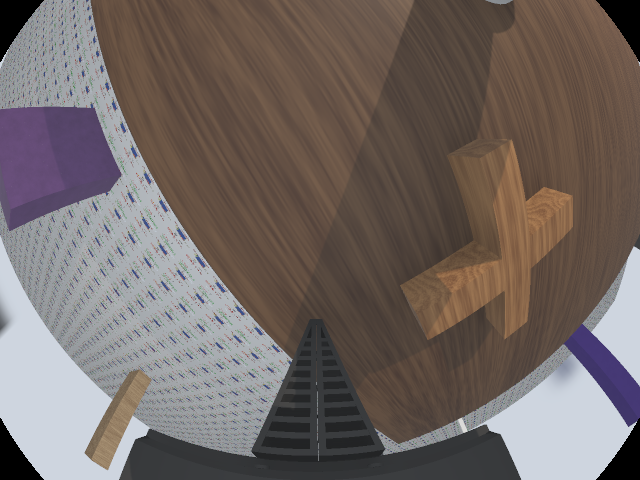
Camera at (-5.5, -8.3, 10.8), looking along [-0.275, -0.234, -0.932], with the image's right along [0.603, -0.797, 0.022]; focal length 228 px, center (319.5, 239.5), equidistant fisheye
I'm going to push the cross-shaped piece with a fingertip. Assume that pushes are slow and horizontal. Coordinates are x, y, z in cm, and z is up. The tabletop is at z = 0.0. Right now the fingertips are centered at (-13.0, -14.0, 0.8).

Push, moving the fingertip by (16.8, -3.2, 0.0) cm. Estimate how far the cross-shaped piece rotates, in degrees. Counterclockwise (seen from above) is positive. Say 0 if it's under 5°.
-44

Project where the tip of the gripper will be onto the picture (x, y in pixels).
(527, 146)

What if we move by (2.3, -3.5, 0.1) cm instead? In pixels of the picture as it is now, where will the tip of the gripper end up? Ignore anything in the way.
(384, 329)

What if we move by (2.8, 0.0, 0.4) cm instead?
(347, 302)

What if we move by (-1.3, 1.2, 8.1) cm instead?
(270, 468)
